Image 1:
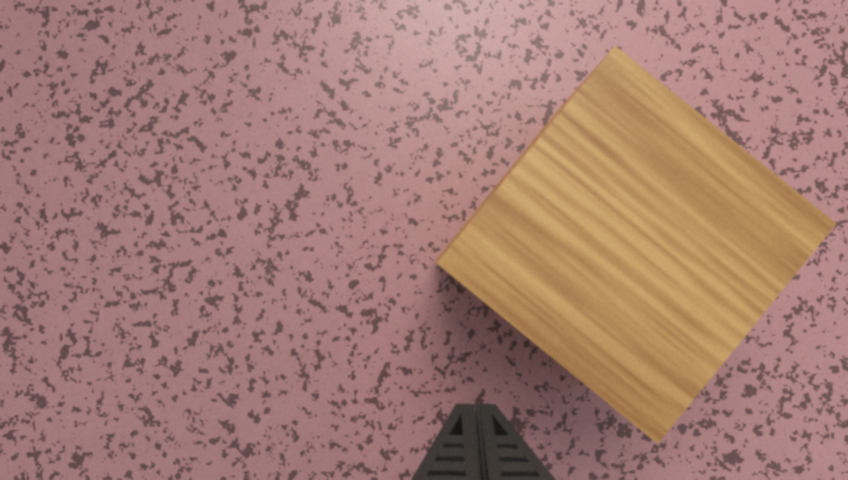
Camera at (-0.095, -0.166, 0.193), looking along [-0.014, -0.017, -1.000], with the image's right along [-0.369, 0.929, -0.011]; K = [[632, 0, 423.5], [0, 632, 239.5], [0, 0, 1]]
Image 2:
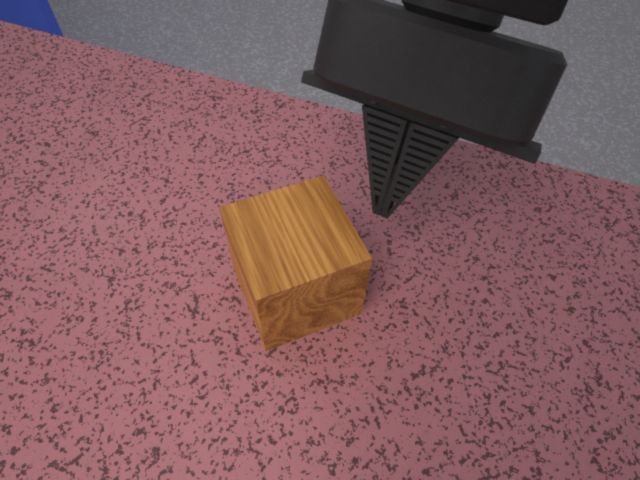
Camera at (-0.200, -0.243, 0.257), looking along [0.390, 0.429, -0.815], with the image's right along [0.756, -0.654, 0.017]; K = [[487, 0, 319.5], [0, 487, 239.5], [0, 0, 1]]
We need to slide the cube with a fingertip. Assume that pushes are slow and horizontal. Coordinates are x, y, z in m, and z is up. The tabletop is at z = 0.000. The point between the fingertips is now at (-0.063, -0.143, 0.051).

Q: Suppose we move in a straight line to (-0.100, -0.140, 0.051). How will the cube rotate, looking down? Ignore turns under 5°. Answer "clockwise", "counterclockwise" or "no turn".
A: clockwise

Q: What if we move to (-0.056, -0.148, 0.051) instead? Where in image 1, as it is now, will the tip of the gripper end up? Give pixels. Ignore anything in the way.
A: (439, 443)

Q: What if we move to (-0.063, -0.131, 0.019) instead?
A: (504, 406)
